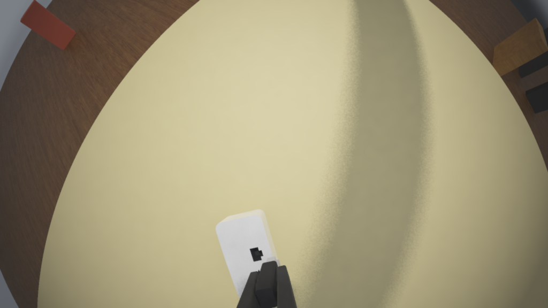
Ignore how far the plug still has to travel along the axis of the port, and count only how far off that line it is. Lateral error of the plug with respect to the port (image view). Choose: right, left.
Right
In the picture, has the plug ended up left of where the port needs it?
No
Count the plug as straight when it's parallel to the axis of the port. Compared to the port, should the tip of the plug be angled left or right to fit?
Left.
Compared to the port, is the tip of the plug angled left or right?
Right.
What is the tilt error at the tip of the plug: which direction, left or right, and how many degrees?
Right, 2°
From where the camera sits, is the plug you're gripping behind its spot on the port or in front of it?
Behind
